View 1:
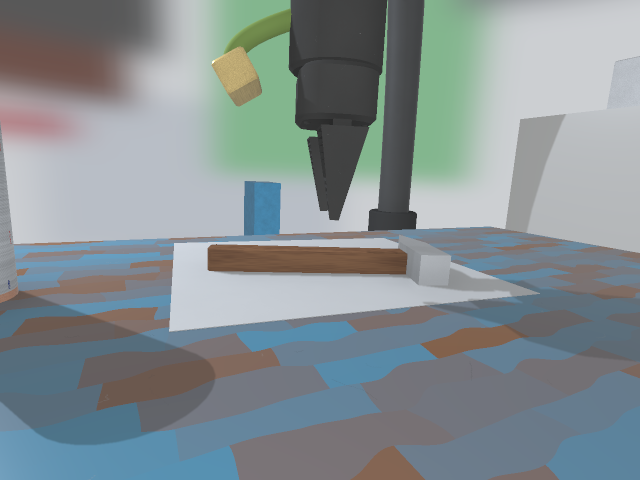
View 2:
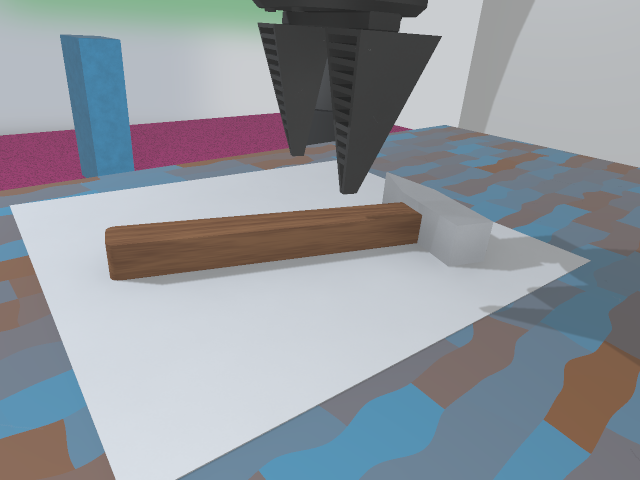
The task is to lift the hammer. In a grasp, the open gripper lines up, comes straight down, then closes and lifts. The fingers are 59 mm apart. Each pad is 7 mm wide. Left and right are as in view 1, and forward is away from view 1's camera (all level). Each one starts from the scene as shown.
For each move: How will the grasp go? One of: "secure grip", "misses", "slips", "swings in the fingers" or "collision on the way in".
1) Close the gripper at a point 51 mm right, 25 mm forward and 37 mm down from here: secure grip
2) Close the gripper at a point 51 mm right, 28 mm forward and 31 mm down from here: misses
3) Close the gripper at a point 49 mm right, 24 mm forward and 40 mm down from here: secure grip
